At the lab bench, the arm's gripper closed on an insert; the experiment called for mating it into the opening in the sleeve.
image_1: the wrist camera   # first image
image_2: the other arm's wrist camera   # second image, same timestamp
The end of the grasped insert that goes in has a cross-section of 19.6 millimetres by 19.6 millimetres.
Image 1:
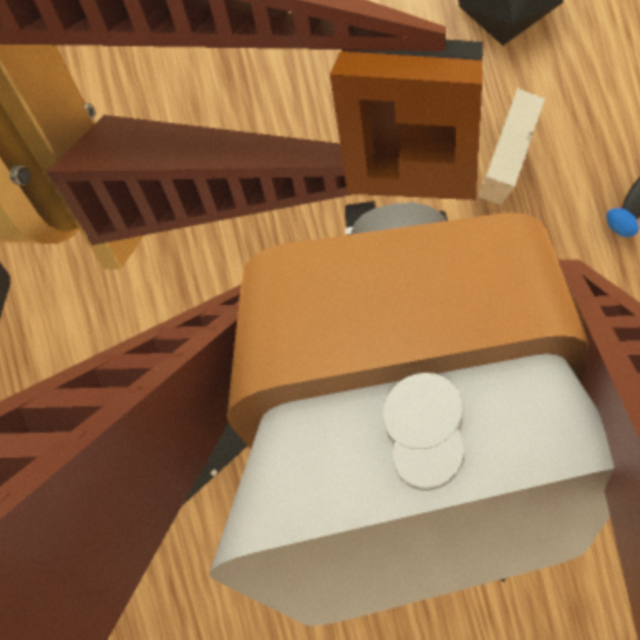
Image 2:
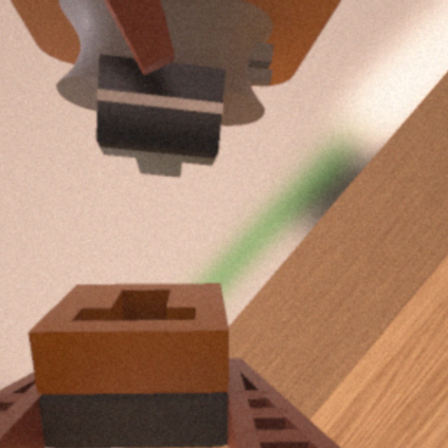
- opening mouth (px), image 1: (409, 143)
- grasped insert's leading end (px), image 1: (400, 229)
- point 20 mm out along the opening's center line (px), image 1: (400, 195)
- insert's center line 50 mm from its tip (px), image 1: (433, 465)
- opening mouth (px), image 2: (140, 303)
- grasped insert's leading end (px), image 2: (159, 165)
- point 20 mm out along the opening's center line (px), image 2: (134, 198)
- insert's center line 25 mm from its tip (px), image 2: (168, 15)
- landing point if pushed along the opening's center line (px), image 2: (164, 302)
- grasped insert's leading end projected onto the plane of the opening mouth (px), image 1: (412, 159)

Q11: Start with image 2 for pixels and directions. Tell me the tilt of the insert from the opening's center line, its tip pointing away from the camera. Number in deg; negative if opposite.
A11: -12

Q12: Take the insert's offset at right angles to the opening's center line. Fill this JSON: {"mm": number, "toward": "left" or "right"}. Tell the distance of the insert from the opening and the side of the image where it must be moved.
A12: {"mm": 5, "toward": "left"}

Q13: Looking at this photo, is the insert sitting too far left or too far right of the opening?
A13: It's sitting too far right.

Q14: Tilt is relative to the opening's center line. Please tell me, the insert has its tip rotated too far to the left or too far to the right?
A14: Too far to the left.

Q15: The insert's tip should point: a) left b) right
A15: b

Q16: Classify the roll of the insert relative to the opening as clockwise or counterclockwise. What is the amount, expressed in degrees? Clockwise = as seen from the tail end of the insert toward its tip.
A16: counterclockwise, 3 deg
